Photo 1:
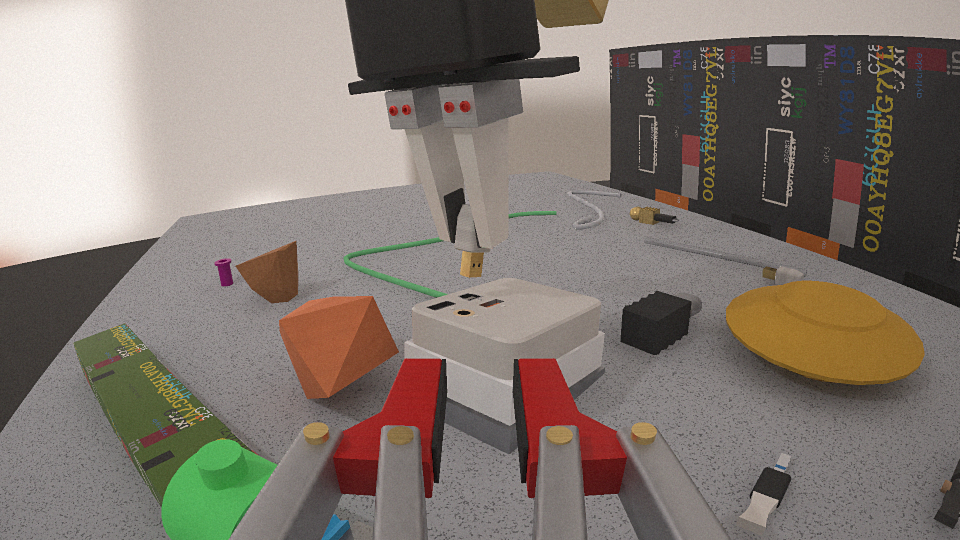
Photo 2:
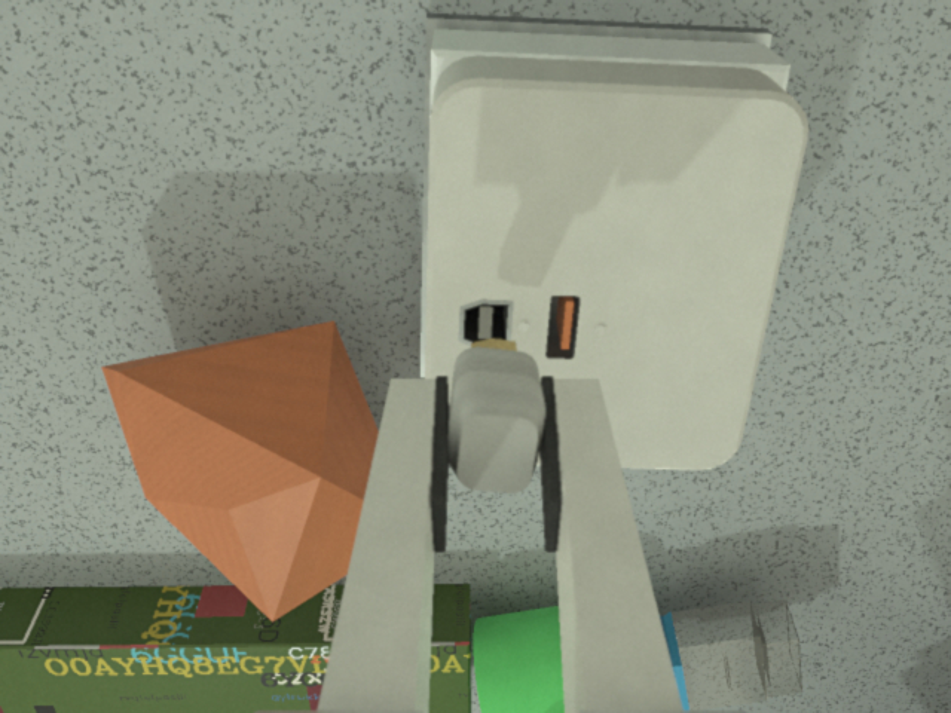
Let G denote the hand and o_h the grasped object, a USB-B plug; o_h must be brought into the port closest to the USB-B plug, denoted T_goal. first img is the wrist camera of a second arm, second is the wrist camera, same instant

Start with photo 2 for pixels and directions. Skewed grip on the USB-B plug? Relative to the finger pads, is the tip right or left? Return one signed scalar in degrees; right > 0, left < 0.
-1
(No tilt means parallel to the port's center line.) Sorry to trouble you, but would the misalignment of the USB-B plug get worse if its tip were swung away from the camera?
Yes
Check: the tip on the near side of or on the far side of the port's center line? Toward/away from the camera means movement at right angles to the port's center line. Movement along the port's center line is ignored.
Far side
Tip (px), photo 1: (469, 275)
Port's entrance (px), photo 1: (469, 296)
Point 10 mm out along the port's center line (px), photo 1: (469, 276)
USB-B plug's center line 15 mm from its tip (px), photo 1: (473, 243)
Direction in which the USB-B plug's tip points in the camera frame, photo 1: [-0.11, 0.98, 0.16]
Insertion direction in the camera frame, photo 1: [-0.03, 0.97, 0.25]
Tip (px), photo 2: (491, 360)
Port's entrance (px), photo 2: (485, 325)
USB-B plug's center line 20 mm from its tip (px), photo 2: (494, 413)
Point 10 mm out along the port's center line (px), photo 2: (486, 353)
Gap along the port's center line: 11 mm
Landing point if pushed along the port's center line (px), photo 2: (489, 330)
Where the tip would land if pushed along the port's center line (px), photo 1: (469, 297)
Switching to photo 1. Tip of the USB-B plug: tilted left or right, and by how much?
Left by 5°
